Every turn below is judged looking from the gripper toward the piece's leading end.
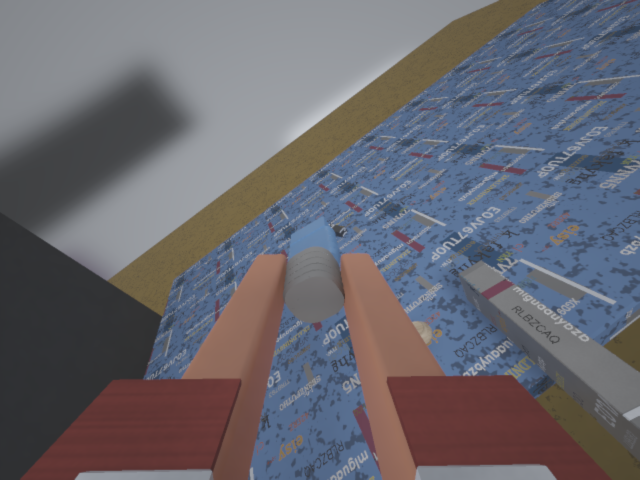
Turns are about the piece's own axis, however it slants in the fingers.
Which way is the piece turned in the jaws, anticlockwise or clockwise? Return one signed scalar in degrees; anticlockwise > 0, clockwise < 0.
+31.4

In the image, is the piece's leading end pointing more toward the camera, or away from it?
Away
